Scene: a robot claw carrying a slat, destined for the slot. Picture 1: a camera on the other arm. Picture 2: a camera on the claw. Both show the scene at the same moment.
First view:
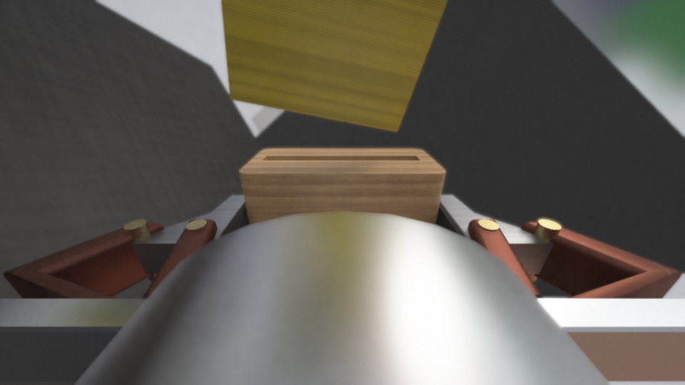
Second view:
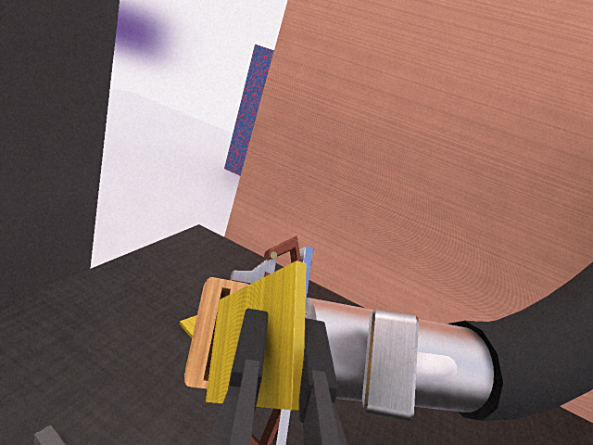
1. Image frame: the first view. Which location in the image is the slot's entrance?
(341, 157)
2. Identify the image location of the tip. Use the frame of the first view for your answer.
(318, 113)
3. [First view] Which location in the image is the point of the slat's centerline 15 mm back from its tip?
(326, 59)
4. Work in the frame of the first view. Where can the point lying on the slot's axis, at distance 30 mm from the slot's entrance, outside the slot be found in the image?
(341, 52)
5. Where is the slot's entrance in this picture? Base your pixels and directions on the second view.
(217, 333)
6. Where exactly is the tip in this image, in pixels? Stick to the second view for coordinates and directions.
(216, 348)
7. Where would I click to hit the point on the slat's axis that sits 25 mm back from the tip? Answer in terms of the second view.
(236, 344)
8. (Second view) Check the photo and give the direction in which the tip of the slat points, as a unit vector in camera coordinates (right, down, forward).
[-0.53, 0.35, 0.78]
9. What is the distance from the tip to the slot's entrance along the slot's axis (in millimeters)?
13.8
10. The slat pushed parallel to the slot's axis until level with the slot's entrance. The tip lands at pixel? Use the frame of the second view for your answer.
(214, 346)
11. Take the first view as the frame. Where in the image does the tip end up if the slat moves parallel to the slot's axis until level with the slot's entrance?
(319, 157)
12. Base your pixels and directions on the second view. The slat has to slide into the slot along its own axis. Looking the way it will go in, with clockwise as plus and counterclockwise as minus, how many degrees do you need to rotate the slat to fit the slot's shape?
+2°
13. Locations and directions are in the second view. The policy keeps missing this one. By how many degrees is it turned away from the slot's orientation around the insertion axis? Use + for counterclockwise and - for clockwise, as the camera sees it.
2°
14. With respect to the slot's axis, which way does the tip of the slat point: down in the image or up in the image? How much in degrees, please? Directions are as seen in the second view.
9° down
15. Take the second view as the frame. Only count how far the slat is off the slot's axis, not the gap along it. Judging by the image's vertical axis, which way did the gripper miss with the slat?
Down
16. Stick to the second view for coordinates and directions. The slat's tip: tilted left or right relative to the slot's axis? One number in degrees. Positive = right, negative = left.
-16
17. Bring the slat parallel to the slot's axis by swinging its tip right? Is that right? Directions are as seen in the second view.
yes
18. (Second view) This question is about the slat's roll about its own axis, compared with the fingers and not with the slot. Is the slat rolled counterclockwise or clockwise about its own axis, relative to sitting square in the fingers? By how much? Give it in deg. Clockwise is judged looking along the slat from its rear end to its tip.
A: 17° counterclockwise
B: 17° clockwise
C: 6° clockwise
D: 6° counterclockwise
D
